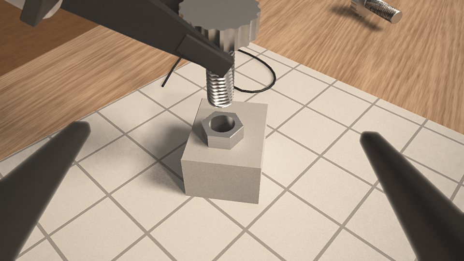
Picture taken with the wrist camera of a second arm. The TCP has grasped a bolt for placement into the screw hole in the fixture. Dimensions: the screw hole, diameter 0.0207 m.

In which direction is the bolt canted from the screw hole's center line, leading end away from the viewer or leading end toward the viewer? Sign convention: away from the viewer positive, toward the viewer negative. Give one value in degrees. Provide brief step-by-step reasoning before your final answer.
If it were straight, the bolt would be seen about 53° from end-on
It's seen about 46° from end-on
Its rear end leans 53 - 46 = 7° toward the viewer, so its leading end points away from the viewer
=> 7
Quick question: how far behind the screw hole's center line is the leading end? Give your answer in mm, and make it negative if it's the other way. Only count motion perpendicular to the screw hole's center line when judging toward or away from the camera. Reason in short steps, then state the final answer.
Leading end at (220, 99), screw hole at (222, 123)
Gap along the axis ≈ 24.7 mm
Pushed straight in, it lands at (221, 124)
Its miss has a component of 0.7 px toward the viewer
Scale that way ≈ 0.83 px/mm
Offset = 0.7 / 0.83 = 0.8 mm
=> -0.8
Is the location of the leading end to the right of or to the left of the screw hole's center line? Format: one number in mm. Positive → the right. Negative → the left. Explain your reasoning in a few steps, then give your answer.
Leading end at (220, 99), screw hole at (222, 123)
Gap along the axis ≈ 24.7 mm
Pushed straight in, it lands at (221, 124)
Its miss has a component of 0.9 px to the left
Scale that way ≈ 1.26 px/mm
Offset = 0.9 / 1.26 = 0.7 mm
=> -0.7
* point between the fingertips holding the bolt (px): (227, 48)
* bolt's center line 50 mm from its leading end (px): (219, 43)
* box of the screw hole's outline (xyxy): [209, 115, 235, 132]
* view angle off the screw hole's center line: 49°
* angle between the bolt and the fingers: 56°
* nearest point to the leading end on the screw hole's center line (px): (221, 98)
